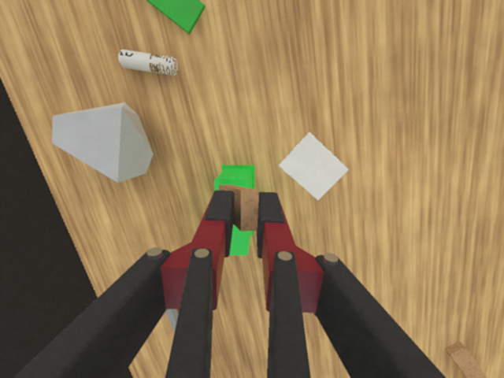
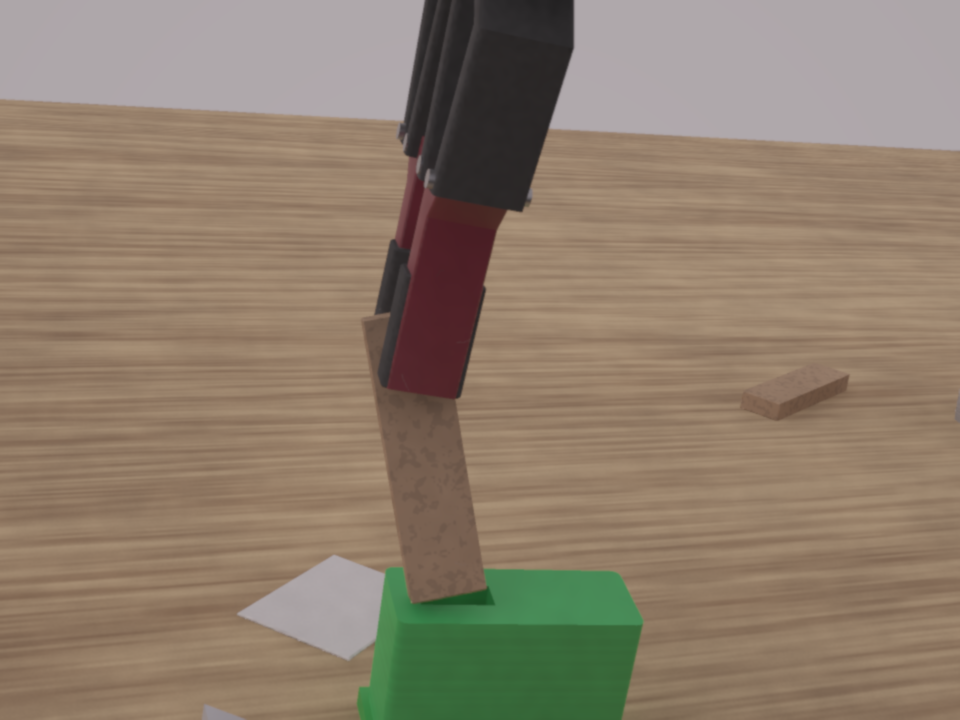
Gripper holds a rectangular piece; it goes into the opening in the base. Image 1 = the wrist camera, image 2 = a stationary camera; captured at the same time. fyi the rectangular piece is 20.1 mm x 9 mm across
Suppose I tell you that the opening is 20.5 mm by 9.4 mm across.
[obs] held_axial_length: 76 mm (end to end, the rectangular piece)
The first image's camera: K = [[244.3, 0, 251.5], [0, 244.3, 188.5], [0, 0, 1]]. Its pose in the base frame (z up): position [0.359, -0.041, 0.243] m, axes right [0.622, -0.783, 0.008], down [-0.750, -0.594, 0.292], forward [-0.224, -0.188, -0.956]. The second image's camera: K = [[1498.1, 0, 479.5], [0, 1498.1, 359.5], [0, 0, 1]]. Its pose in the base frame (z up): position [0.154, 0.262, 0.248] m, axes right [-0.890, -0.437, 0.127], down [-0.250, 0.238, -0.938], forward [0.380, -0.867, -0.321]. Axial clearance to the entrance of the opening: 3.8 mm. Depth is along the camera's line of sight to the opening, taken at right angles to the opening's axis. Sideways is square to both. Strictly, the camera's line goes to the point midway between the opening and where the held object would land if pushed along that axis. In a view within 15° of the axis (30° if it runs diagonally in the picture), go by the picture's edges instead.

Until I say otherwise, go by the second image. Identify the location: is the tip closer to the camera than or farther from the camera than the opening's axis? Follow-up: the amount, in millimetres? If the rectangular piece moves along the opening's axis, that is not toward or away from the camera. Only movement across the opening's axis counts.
5.6 mm closer
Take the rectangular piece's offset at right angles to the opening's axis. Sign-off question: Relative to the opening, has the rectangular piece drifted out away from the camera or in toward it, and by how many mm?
In toward the camera, 5.6 mm
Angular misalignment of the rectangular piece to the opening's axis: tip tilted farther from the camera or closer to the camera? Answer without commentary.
Closer
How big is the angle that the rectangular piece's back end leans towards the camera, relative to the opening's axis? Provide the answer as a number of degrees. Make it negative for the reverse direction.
-16
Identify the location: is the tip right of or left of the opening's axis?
Left
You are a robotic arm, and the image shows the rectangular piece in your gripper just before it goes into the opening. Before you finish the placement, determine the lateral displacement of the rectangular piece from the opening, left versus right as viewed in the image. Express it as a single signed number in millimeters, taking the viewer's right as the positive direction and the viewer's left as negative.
-2.2 mm
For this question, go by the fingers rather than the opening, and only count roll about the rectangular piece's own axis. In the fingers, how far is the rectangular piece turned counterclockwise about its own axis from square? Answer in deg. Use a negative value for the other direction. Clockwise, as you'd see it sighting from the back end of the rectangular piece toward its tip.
+2
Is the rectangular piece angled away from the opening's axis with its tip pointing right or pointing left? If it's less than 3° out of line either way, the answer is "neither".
Right
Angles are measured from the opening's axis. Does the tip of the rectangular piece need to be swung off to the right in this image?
No.
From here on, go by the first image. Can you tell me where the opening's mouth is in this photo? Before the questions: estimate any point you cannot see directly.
x=231, y=200
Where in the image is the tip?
x=224, y=197
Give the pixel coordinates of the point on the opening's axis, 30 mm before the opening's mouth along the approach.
x=224, y=214
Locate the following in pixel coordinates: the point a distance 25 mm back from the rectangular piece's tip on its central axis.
x=230, y=200
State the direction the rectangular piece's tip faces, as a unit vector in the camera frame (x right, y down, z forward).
[-0.27, -0.05, 0.96]
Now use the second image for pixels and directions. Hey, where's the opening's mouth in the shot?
x=455, y=595
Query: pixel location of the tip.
x=447, y=593
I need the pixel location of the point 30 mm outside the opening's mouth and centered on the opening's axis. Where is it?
x=471, y=498
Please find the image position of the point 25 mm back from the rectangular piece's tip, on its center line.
x=431, y=501
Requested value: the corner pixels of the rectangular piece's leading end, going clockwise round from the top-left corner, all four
x=410, y=596, x=479, y=582, x=484, y=589, x=413, y=604
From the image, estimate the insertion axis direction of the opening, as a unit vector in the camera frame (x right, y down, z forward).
[-0.14, 0.91, 0.40]
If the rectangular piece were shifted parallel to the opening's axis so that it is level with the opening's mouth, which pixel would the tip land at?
x=445, y=605
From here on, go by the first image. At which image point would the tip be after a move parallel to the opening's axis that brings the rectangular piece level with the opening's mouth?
x=225, y=195
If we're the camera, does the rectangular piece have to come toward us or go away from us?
away from us
